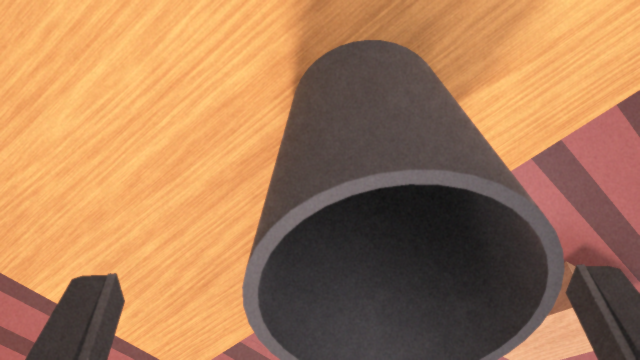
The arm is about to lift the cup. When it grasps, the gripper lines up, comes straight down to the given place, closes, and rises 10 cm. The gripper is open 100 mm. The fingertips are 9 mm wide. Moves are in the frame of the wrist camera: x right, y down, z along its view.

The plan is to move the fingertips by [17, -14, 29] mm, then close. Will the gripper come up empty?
No.

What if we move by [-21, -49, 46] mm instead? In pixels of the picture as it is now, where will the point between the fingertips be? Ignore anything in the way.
[273, 92]

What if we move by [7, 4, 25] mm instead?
[368, 279]

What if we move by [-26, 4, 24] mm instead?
[245, 280]
